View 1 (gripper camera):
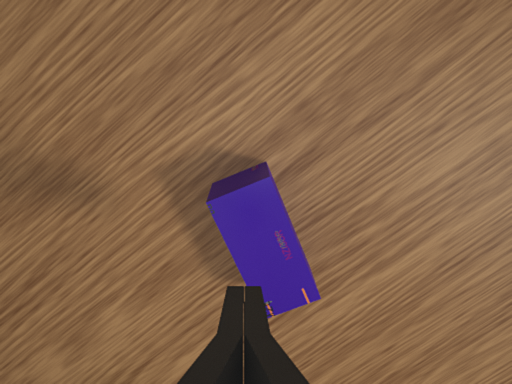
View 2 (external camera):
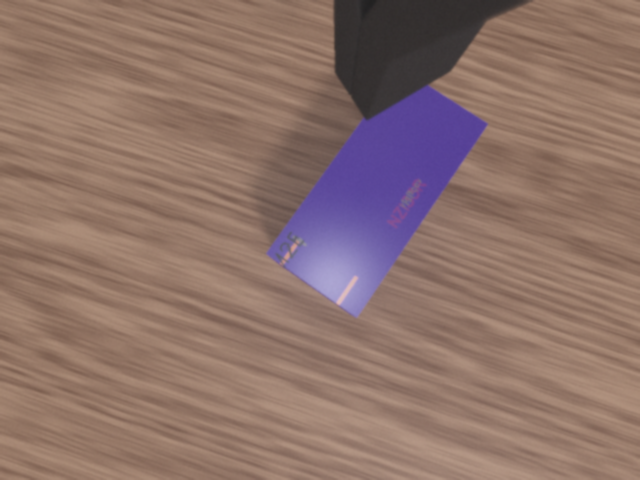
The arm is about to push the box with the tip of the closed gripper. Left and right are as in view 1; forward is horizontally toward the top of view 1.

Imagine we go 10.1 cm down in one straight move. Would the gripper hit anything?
Yes
